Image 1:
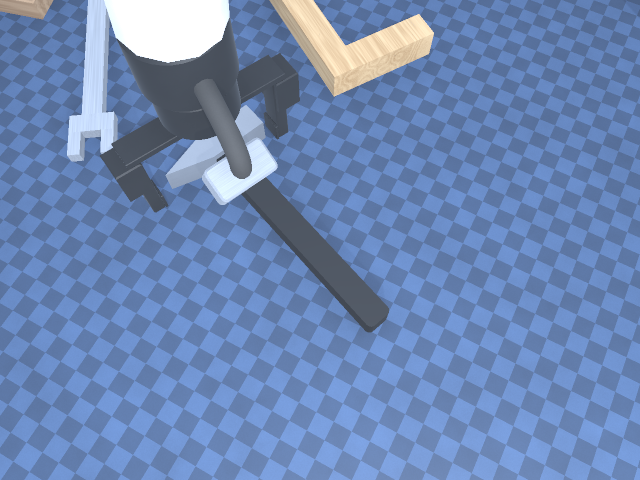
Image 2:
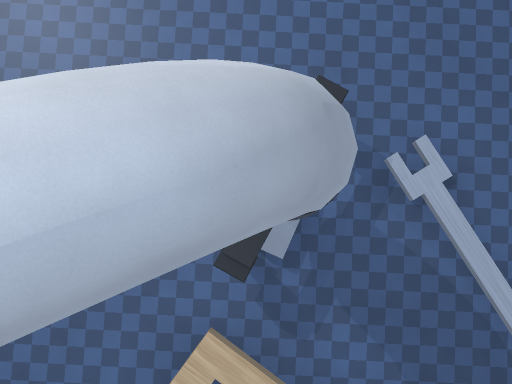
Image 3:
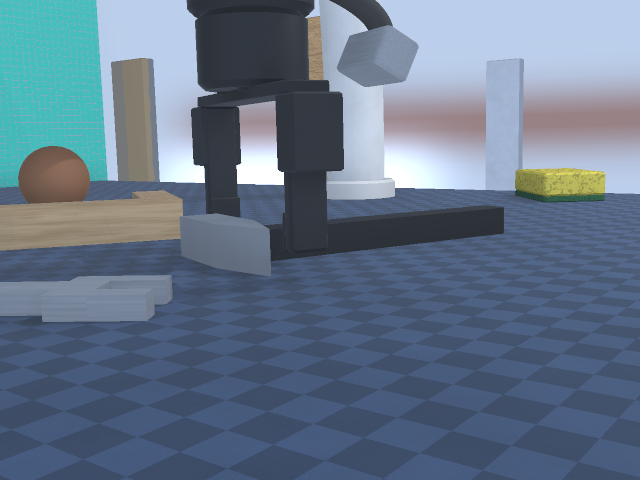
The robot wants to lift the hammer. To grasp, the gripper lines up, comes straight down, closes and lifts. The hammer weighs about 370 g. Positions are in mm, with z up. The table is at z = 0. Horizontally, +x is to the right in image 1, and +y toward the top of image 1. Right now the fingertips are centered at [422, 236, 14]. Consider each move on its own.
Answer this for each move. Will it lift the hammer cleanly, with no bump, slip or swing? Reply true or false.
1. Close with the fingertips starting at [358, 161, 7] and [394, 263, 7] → false
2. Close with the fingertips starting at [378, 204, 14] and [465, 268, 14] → true
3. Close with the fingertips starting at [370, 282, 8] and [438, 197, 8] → true
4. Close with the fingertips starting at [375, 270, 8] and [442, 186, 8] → true
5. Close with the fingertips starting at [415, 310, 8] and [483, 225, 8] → true
